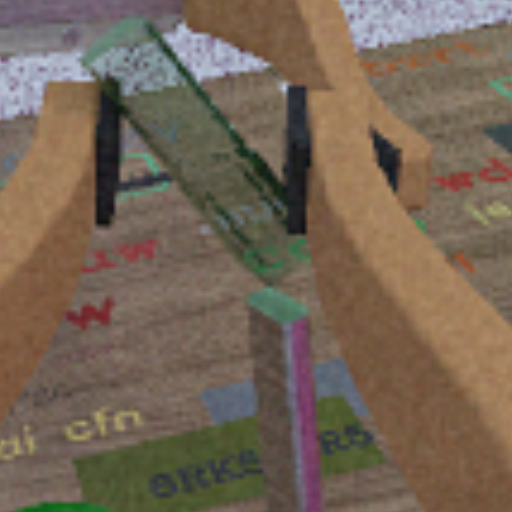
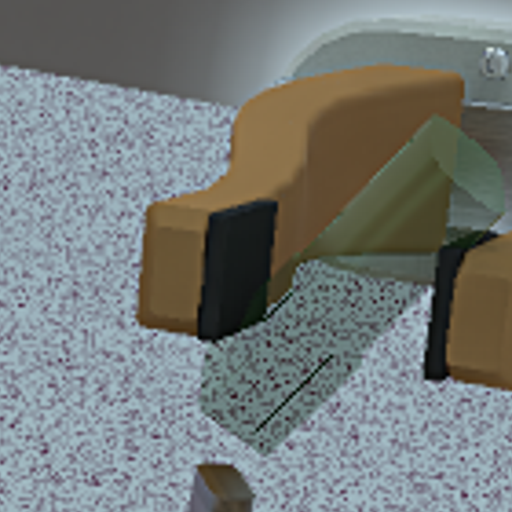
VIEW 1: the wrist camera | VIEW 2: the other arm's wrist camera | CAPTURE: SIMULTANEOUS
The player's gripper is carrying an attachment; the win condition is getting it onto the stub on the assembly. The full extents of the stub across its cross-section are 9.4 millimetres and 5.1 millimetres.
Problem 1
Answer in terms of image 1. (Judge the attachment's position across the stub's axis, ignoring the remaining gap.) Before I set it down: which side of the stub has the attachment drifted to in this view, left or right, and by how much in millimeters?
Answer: Right, 1.0 millimeters

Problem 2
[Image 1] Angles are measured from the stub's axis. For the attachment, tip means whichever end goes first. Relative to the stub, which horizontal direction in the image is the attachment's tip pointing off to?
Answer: Right

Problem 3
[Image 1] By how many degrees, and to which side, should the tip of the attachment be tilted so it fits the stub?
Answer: 31° to the left

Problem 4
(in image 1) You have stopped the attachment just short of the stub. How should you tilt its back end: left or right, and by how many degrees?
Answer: Right, 31°

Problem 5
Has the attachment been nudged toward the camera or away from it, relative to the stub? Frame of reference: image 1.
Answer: Toward it

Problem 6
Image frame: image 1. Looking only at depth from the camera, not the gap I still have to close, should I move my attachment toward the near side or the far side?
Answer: Toward the far side.

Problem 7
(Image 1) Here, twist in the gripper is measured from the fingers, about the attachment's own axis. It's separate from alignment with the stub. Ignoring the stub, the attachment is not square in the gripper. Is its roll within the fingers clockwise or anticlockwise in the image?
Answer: Anticlockwise

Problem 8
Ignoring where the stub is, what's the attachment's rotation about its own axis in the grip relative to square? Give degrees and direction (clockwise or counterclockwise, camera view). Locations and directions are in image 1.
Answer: 24° counterclockwise

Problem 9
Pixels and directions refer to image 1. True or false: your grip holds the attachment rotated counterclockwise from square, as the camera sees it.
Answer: True

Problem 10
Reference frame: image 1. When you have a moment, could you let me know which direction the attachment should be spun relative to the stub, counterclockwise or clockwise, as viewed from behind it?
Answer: Counterclockwise

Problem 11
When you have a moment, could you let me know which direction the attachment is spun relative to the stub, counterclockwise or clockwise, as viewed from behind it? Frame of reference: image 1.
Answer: Clockwise
